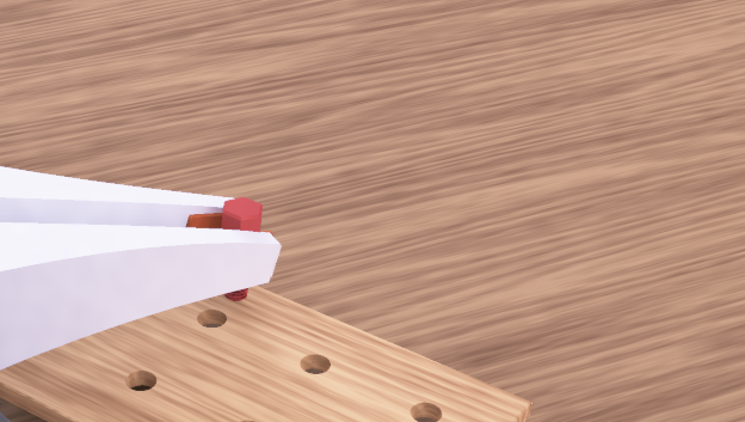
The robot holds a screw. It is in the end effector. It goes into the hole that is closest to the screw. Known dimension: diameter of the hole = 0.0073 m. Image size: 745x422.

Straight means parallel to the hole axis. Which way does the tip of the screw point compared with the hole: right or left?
Left

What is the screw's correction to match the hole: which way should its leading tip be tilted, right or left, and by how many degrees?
Right, 3 degrees

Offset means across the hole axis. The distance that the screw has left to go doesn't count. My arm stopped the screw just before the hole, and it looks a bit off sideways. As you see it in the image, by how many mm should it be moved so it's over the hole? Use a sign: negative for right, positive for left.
+5.8 mm

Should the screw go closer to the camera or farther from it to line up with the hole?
Closer

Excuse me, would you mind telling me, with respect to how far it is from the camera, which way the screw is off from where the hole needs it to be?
Too far from the camera

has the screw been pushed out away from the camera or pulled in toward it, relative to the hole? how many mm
pushed out away from the camera, 6.6 mm

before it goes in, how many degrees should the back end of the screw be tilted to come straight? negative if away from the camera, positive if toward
+3°
